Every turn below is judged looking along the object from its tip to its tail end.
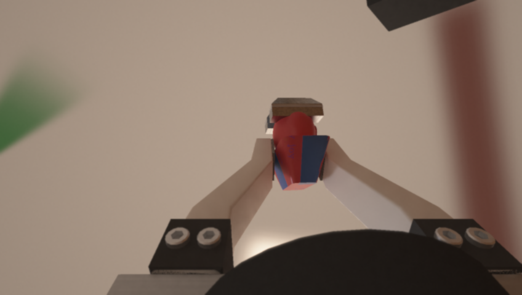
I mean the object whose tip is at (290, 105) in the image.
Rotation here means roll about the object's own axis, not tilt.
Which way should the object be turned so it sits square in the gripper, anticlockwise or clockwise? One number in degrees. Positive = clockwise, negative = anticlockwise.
+6.9
